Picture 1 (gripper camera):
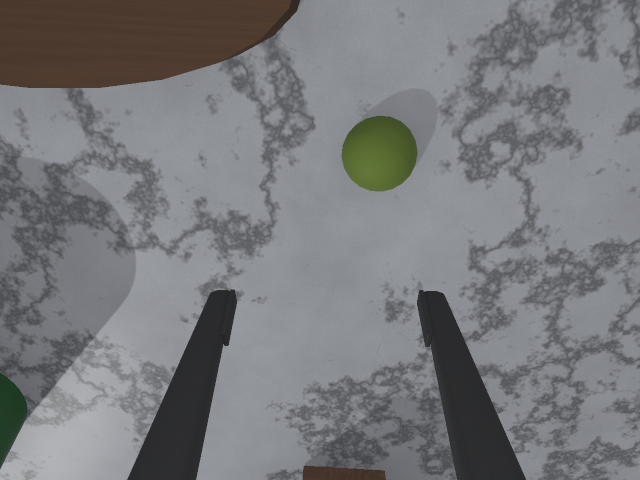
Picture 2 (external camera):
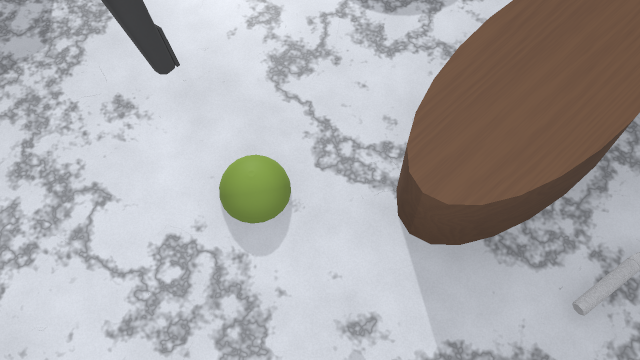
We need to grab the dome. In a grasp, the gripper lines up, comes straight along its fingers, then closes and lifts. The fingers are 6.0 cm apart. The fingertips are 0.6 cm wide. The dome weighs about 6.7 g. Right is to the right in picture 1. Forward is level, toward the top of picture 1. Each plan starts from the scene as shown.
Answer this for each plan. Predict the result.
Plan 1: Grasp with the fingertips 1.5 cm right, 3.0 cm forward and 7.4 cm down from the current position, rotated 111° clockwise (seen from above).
It slips out of the fingers as they lift.
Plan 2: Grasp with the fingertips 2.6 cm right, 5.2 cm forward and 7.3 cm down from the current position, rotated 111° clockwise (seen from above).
A finger hits the dome on the way in.
